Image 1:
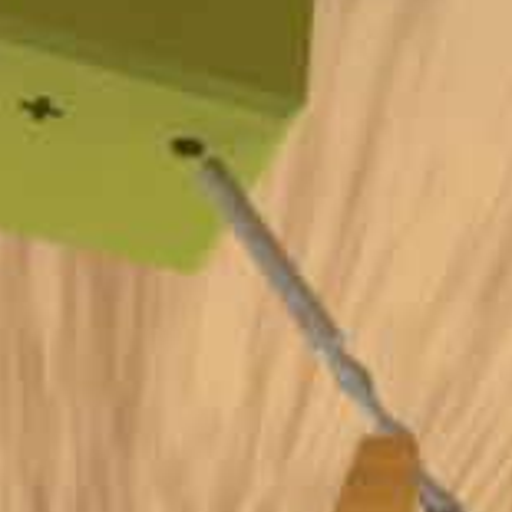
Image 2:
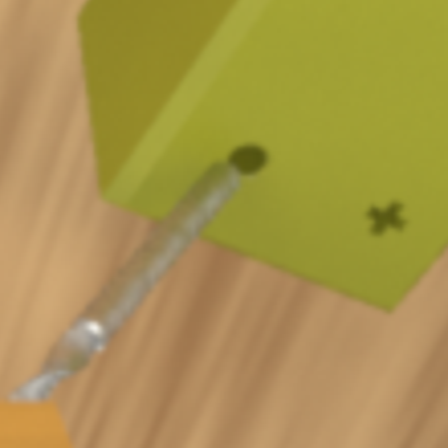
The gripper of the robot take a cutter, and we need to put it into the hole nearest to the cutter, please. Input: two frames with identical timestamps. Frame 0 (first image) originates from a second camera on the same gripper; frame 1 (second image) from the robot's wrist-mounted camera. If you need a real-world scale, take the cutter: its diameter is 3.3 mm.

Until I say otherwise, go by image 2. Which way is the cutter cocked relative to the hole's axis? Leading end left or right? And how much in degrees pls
31.6 degrees right

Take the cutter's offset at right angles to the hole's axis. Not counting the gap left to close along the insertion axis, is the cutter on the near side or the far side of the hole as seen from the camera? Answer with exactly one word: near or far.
near

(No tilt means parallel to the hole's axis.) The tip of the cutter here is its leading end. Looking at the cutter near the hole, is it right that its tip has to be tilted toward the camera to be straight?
Yes

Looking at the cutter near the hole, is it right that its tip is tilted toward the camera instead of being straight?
No
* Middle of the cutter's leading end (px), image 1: (207, 165)
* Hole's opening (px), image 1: (187, 148)
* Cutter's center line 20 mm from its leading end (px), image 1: (301, 303)
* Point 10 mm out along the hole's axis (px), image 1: (176, 227)
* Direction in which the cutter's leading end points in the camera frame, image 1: [-0.54, -0.72, 0.43]
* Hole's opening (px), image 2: (248, 162)
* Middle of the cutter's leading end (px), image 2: (226, 174)
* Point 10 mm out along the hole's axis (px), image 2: (264, 230)
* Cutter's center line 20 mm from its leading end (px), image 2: (122, 295)
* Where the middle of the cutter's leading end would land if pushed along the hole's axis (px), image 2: (223, 160)
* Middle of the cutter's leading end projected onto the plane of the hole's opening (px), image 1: (209, 149)
